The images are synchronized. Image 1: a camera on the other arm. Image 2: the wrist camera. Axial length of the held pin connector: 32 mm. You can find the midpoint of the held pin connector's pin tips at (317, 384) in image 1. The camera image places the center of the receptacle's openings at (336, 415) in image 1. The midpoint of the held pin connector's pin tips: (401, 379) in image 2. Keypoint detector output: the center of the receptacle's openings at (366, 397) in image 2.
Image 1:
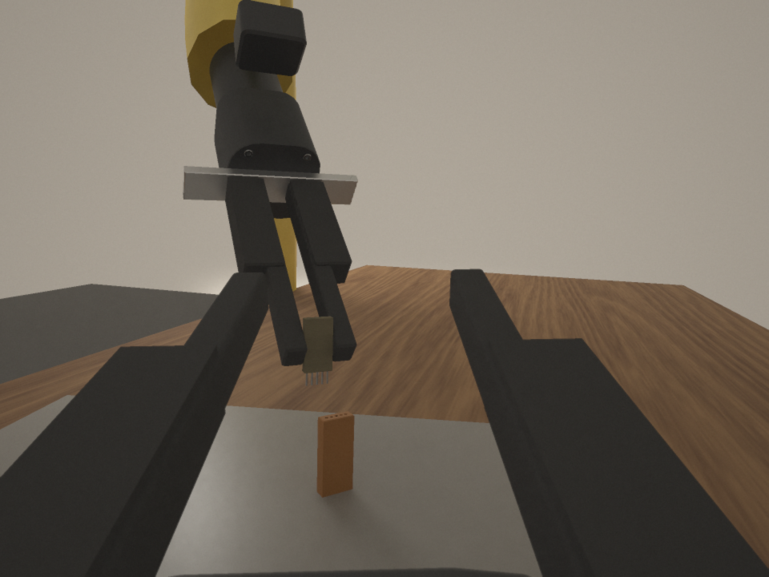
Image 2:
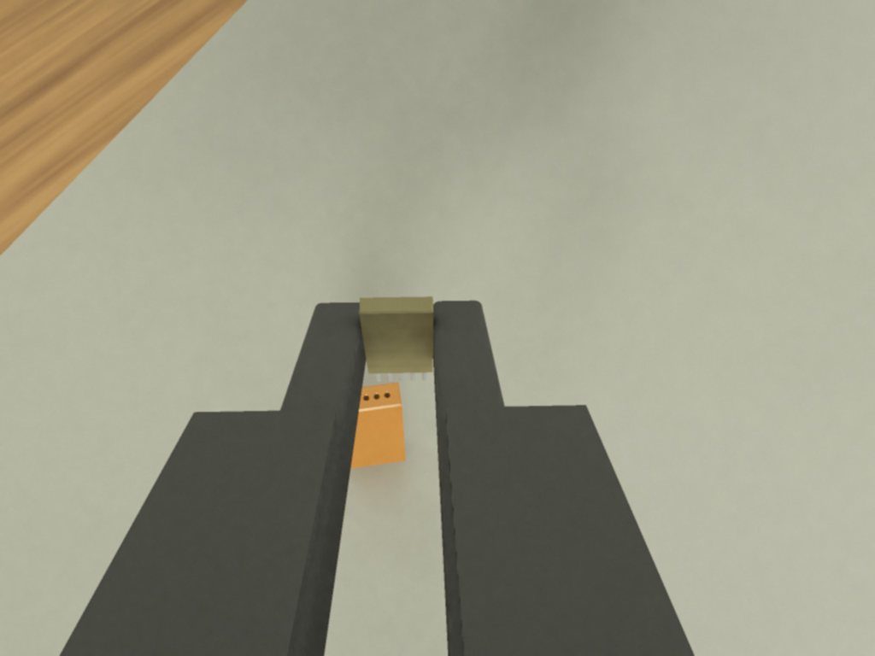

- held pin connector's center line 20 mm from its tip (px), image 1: (317, 343)
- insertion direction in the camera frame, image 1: [-0.03, 0.99, 0.15]
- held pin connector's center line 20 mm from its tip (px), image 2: (398, 336)
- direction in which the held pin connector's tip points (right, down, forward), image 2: [-0.01, 0.49, 0.87]
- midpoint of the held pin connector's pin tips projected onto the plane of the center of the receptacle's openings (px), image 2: (403, 407)
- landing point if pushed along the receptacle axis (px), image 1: (316, 416)
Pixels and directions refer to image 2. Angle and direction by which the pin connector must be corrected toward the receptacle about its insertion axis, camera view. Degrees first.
7.5° counterclockwise
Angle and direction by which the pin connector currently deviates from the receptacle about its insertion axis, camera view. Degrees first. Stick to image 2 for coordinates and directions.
7.5° clockwise
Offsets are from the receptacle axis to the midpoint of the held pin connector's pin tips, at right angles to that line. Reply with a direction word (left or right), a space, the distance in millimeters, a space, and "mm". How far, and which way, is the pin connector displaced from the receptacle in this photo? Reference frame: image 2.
right 9 mm
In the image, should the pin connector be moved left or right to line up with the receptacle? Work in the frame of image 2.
Left
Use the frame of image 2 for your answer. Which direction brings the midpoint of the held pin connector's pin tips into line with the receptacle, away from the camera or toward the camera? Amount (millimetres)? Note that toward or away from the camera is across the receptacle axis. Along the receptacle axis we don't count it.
4 mm away
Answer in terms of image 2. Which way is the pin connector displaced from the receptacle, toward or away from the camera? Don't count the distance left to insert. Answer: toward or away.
toward
